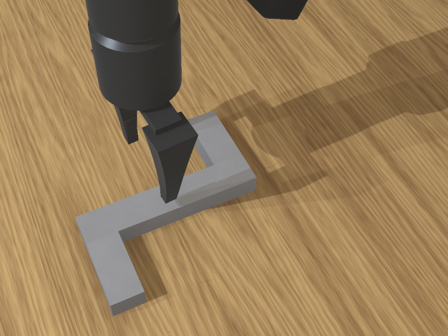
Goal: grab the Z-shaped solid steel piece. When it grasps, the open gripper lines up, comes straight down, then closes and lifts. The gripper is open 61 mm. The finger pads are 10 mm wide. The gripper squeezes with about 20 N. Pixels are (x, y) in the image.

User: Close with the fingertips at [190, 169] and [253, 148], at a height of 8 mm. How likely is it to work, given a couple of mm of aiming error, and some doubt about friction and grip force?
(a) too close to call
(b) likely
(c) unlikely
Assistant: a
